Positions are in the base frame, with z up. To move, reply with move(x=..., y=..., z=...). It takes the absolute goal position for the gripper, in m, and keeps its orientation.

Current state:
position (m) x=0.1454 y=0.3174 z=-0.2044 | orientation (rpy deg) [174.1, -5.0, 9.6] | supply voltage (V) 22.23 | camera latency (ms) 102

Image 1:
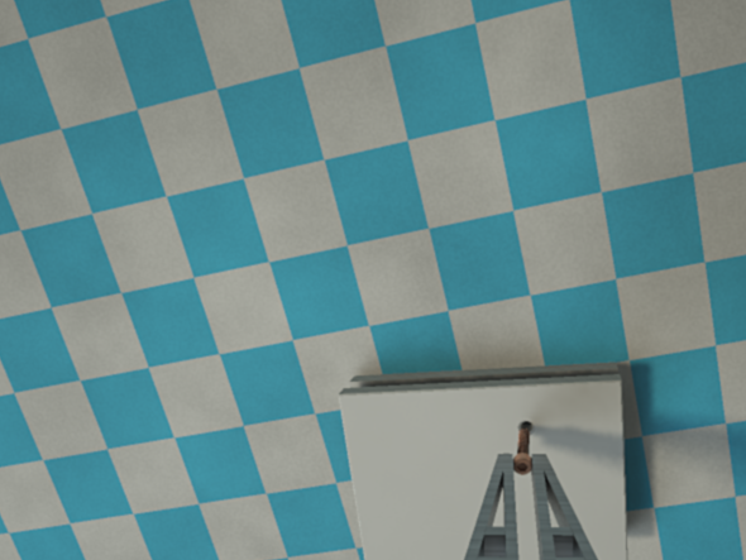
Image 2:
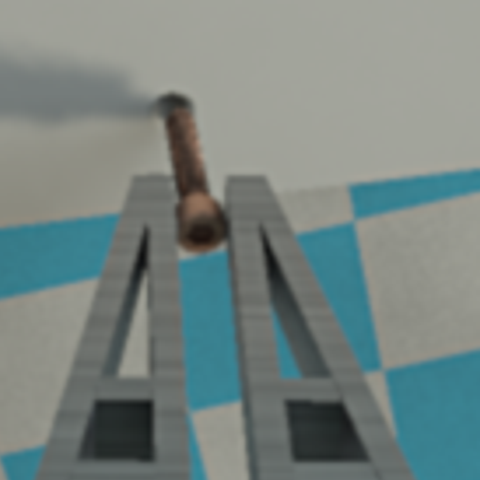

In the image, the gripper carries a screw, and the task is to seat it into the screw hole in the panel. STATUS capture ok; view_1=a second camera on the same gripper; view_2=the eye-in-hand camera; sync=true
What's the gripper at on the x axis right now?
0.1454
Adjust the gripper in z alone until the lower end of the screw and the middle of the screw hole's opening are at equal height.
move(x=0.1454, y=0.3174, z=-0.2069)
